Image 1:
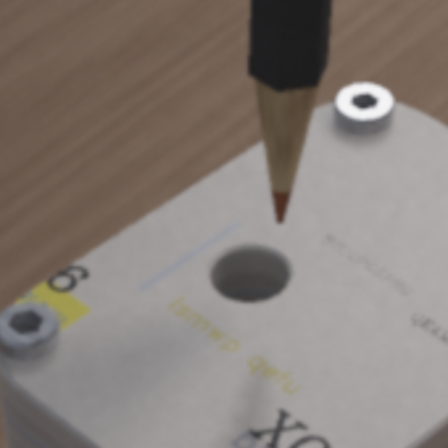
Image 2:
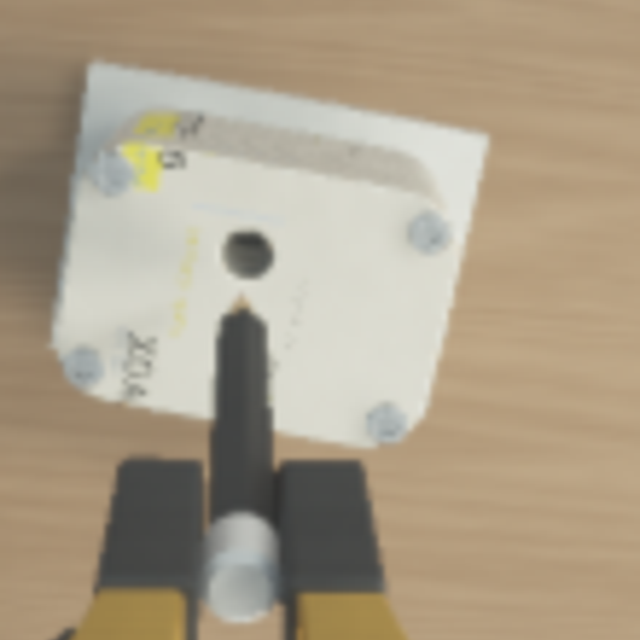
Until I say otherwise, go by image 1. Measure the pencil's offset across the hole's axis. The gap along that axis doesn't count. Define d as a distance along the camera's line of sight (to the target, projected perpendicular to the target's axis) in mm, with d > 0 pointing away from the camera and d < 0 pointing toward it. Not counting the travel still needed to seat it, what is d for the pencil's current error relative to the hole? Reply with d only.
-3
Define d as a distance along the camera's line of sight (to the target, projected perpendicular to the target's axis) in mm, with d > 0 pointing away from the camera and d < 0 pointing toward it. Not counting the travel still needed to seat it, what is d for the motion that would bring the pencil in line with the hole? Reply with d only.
3
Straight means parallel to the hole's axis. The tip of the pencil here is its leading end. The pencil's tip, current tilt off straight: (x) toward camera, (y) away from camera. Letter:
x
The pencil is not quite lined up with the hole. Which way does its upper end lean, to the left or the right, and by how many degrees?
To the right, 2°
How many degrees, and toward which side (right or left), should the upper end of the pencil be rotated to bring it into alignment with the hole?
2° to the left
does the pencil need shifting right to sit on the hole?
no
